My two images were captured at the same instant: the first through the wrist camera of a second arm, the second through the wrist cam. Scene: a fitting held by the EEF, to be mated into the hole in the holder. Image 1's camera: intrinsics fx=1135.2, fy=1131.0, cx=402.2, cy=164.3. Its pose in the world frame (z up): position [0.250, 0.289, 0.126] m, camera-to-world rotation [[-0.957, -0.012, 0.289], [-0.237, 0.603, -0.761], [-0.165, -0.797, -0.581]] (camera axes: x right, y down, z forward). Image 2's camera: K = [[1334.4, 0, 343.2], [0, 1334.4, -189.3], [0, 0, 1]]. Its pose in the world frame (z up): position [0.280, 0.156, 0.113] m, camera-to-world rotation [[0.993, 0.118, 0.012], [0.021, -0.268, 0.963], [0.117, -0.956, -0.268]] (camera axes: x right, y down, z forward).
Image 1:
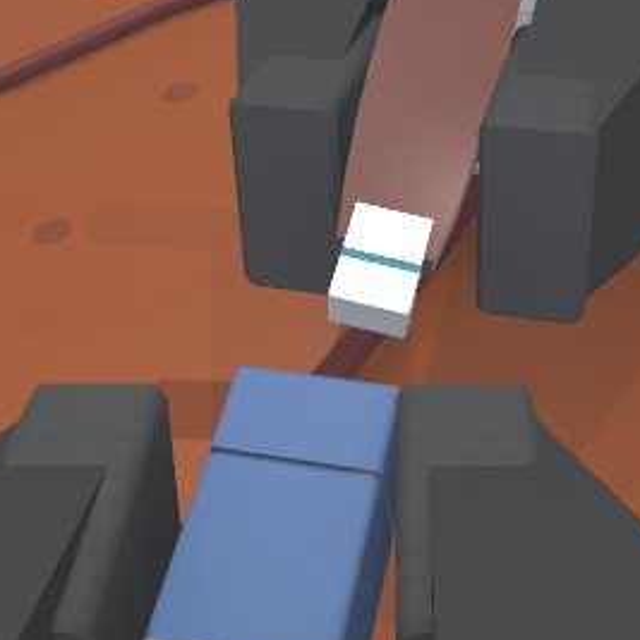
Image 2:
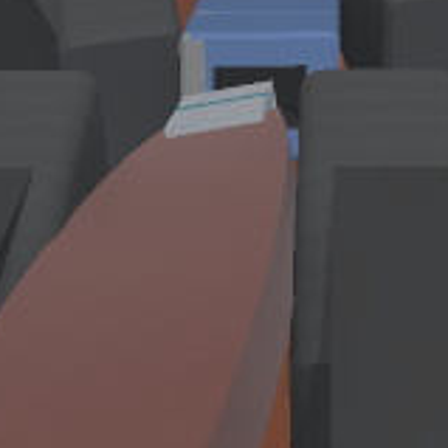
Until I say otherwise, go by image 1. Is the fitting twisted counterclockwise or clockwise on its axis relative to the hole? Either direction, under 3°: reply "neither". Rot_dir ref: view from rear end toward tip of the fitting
counterclockwise
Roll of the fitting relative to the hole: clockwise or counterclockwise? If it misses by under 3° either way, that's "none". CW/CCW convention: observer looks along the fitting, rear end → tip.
counterclockwise
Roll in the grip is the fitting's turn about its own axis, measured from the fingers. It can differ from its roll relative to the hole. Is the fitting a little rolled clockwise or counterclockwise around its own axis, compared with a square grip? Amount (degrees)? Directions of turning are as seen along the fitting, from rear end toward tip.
counterclockwise, 10°
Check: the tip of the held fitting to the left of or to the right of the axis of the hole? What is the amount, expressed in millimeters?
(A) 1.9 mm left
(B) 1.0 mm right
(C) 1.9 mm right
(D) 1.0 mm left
B
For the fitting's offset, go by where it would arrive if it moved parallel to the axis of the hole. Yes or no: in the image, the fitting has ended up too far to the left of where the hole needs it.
No
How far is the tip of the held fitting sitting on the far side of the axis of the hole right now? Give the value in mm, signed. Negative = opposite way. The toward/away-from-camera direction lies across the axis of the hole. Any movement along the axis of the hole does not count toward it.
-1.2
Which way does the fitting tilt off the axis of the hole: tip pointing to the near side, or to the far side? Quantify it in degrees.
far side, 3°
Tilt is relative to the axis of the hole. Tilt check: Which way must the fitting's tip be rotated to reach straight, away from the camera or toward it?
The tip must be rotated 3° toward the camera.
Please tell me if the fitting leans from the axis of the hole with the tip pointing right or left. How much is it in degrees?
left, 1°
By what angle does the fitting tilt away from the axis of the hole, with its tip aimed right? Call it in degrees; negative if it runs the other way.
-1
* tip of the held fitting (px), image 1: (366, 317)
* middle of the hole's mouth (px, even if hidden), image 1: (327, 407)
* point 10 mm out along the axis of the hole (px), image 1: (360, 289)
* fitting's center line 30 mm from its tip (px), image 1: (450, 24)
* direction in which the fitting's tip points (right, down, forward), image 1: [-0.22, 0.78, -0.59]
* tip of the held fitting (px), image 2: (233, 116)
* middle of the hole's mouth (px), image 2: (259, 97)
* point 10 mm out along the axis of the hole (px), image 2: (249, 144)
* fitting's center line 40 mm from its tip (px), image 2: (109, 407)
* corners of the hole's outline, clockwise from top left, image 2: (214, 68), (304, 68), (304, 127), (215, 127)
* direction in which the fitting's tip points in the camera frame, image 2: [0.03, -0.03, 1.00]
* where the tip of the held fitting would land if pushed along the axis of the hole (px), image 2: (241, 85)
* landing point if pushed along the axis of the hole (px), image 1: (343, 403)
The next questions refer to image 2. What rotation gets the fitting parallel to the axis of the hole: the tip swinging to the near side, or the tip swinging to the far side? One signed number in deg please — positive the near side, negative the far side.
+3
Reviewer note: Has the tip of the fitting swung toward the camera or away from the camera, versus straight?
The tip has swung 3° away from the camera.
